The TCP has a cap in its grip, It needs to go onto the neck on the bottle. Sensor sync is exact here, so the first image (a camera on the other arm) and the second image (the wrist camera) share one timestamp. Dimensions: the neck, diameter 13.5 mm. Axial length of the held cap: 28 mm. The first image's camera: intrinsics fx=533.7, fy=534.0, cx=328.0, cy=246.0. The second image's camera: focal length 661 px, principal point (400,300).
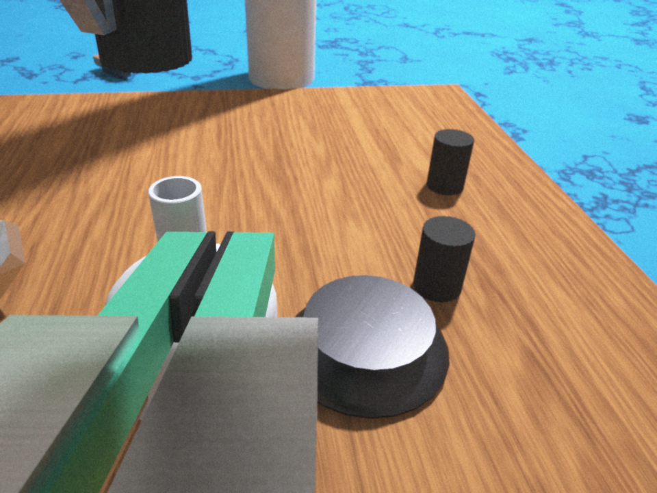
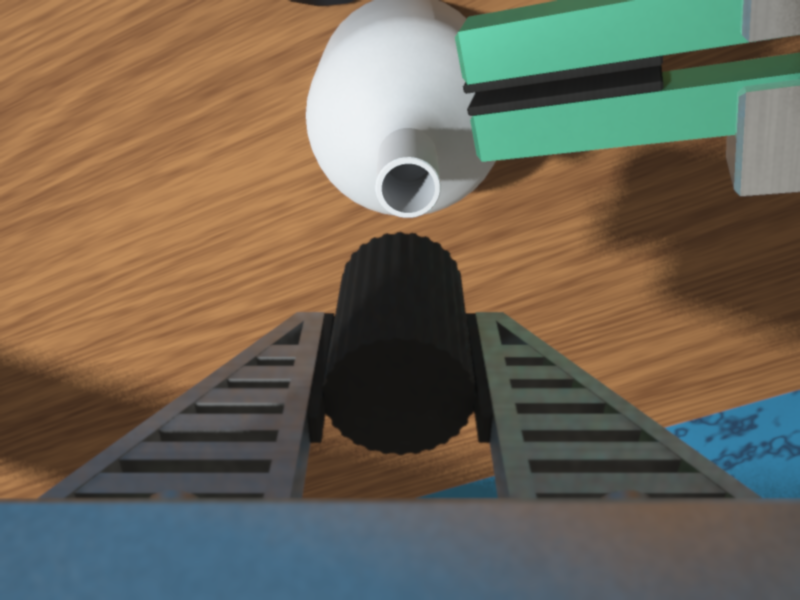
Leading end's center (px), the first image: (147,58)
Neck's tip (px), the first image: (174,188)
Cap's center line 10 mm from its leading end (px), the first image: (140,11)
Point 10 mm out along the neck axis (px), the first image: (169,154)
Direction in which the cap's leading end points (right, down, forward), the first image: [-0.06, 0.80, 0.59]
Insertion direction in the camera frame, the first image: [-0.04, 0.80, 0.60]
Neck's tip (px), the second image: (408,188)
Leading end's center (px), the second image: (401,285)
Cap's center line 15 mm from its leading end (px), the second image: (400,339)
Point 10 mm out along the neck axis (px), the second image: (408,210)
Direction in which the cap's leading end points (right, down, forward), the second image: [0.01, -0.54, 0.84]
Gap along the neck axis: 33 mm
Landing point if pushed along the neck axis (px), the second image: (401,200)
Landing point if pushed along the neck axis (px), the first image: (167,184)

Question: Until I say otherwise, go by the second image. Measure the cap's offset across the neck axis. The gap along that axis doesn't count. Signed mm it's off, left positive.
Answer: 1 mm

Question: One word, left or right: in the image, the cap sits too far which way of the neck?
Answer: left

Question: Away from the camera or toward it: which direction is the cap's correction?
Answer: Toward the camera.

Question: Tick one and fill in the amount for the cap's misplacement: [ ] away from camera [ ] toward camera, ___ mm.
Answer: Away from camera, 3 mm

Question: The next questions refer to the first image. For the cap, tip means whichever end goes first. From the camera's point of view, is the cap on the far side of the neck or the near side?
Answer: The far side

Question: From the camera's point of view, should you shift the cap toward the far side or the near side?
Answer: The near side
